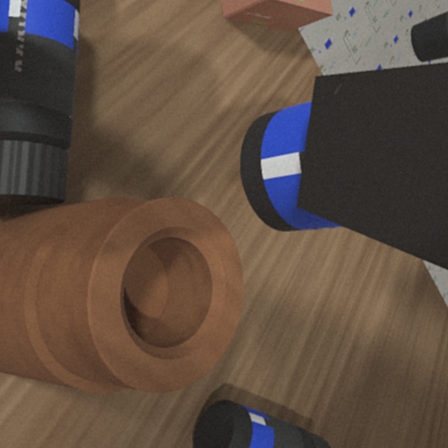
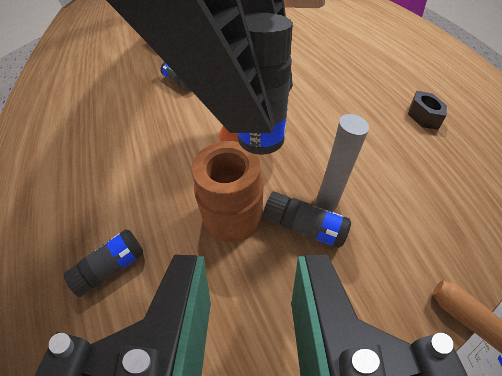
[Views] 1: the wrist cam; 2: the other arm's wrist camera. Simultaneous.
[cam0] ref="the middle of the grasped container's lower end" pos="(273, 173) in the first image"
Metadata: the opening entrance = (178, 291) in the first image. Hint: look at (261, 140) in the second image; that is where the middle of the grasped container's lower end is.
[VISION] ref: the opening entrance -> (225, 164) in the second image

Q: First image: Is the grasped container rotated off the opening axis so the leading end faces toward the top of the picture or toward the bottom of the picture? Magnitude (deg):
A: 0.0°

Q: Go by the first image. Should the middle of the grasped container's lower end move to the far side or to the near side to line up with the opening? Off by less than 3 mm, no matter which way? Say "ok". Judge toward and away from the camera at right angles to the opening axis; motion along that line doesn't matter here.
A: ok

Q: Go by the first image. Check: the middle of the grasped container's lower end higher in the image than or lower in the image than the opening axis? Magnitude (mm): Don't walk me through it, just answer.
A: 20.1 mm higher

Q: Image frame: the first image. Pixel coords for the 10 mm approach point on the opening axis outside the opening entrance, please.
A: (213, 291)

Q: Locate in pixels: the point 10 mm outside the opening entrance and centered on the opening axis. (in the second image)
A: (223, 152)

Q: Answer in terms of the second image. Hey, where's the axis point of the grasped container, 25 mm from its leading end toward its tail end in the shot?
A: (261, 94)

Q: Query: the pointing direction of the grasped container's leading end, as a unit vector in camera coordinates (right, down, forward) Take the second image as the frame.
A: [0.02, 0.58, 0.81]

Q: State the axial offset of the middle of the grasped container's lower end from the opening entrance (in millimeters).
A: 25.7

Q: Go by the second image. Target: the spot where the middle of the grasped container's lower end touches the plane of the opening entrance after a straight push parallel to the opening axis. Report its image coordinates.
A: (260, 176)

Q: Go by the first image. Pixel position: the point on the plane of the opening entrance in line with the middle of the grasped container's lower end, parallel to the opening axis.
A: (177, 190)

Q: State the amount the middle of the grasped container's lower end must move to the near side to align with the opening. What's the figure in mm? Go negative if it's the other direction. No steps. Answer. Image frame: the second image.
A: -9.2
